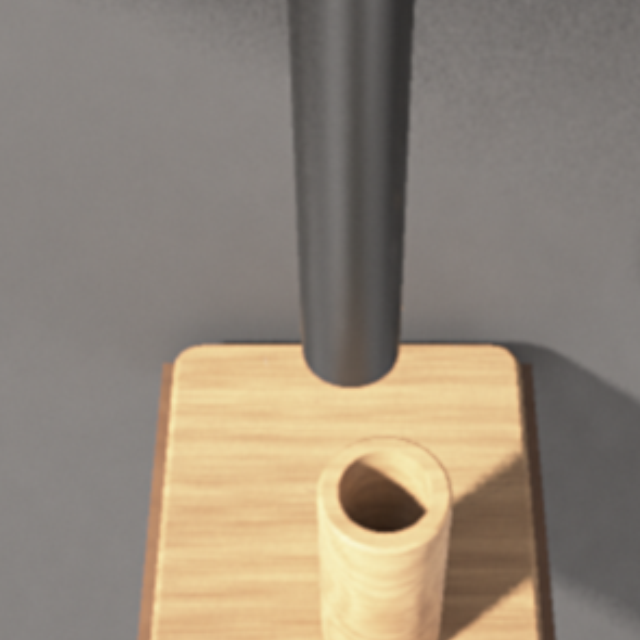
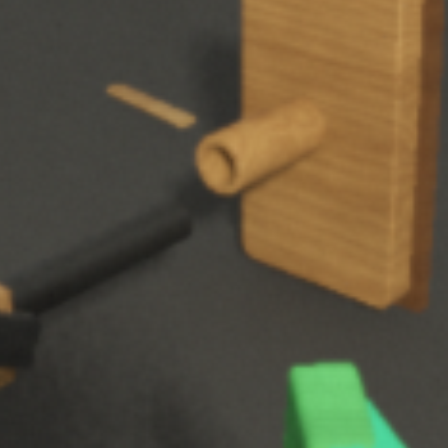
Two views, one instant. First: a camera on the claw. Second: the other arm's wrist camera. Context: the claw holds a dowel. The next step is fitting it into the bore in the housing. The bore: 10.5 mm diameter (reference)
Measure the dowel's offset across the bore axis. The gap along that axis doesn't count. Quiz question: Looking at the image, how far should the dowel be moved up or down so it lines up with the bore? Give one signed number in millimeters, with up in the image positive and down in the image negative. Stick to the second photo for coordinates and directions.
+7 mm
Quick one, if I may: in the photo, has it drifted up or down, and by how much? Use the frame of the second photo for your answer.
Down, 7 mm
